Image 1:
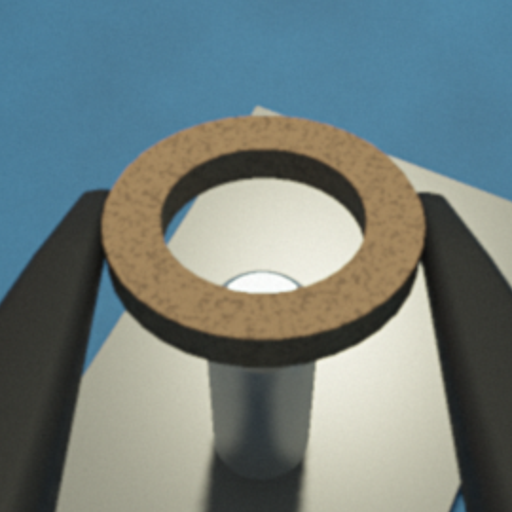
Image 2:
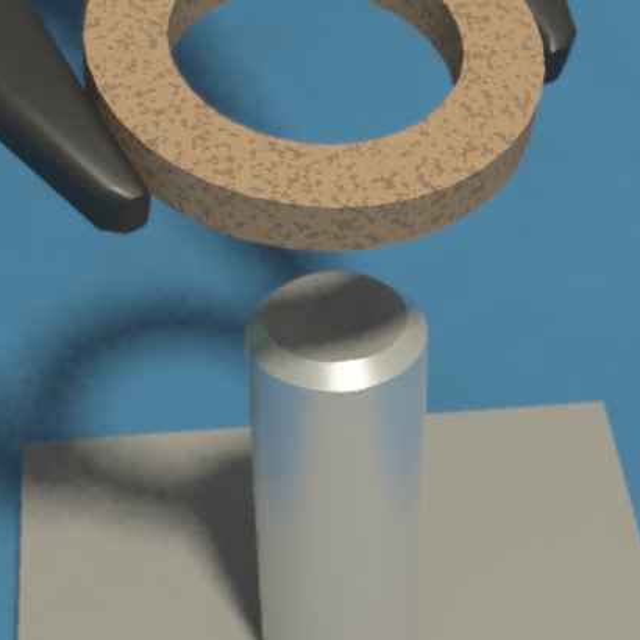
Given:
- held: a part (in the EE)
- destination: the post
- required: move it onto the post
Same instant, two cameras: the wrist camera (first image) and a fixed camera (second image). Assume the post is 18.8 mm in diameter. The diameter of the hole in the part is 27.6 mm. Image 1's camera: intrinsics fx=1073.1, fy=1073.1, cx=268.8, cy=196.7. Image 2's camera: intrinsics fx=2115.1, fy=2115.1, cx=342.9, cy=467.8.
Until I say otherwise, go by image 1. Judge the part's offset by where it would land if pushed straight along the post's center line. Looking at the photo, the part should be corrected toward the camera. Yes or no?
No
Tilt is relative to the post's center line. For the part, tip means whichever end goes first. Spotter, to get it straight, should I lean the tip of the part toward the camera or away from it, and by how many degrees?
Away from the camera, 12°
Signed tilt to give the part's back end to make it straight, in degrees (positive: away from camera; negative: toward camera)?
-12°
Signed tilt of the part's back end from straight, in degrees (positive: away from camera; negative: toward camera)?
+12°
